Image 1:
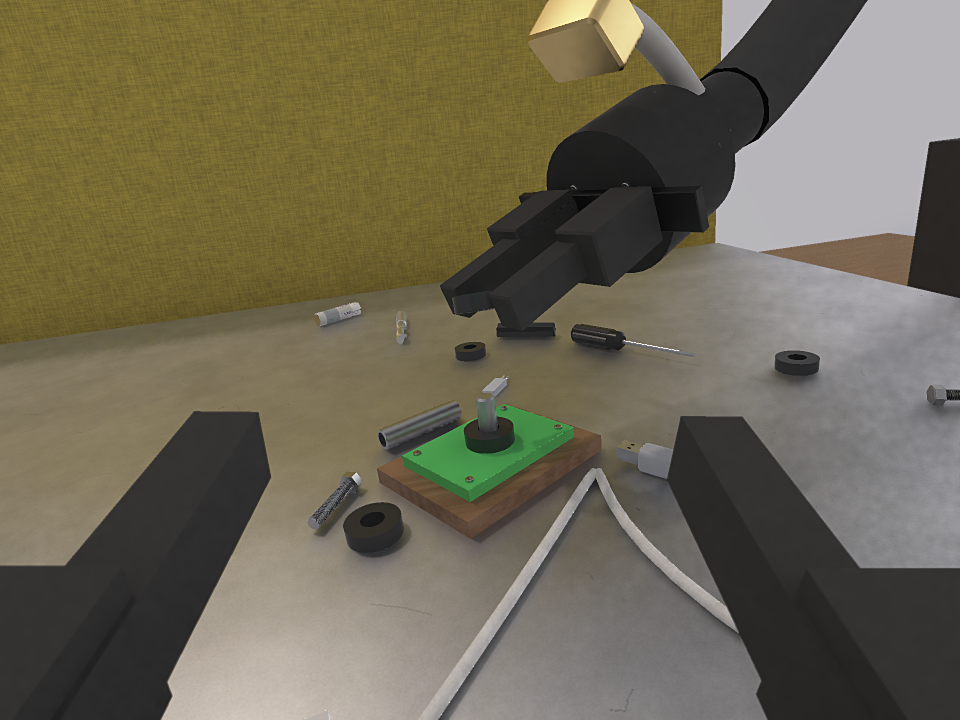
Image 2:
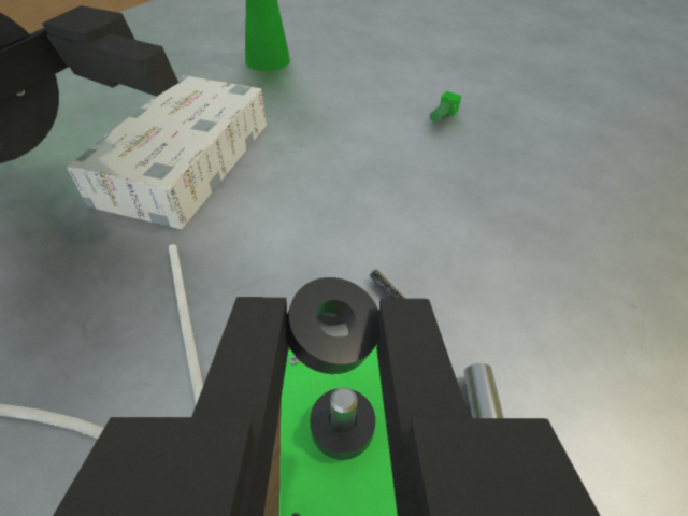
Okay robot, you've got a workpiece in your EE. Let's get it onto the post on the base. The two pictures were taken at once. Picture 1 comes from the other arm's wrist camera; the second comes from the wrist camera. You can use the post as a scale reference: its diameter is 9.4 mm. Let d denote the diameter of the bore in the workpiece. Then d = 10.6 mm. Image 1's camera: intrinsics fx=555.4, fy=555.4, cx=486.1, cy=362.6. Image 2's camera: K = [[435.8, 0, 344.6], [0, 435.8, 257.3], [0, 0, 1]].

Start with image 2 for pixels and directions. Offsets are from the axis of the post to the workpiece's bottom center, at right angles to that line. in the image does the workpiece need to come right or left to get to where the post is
right
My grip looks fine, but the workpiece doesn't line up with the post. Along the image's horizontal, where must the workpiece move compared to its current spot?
To the right of it.
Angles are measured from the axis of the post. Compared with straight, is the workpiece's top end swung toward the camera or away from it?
The top end is swung toward the camera.
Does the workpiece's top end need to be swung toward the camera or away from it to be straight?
The top end needs to be swung away from the camera.
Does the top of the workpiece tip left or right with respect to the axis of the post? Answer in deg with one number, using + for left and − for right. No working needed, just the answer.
-14
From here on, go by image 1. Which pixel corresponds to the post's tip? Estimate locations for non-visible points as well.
[484, 395]
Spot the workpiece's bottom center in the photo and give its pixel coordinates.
[482, 310]
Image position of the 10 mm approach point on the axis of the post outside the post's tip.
[482, 376]
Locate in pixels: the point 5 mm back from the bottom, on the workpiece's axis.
[480, 299]
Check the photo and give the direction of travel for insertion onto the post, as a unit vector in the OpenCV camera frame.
[0.11, 0.93, 0.34]
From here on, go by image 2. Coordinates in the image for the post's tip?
[344, 398]
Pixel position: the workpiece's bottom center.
[329, 330]
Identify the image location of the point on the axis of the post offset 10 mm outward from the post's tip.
[344, 384]
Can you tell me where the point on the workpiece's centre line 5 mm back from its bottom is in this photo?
[334, 322]
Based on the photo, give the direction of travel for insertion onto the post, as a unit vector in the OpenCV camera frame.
[-0.03, 0.68, 0.73]
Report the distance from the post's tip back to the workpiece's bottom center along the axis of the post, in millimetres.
43.2 mm
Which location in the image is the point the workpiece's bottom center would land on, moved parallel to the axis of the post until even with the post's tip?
[329, 400]
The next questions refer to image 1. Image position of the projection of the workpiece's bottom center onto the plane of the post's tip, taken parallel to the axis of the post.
[492, 397]
